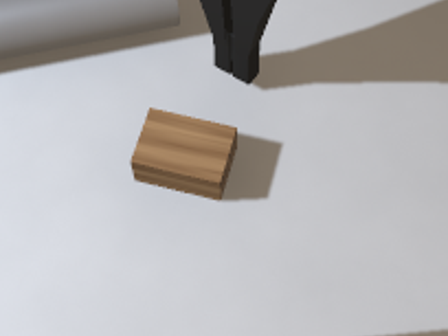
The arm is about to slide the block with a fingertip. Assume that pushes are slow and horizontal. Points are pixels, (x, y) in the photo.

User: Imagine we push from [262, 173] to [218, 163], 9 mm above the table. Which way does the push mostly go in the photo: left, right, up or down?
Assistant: left

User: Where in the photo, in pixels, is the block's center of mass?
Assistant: [185, 154]

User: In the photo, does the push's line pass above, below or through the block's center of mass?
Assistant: Through it

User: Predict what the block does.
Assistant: It slides along with almost no turn.
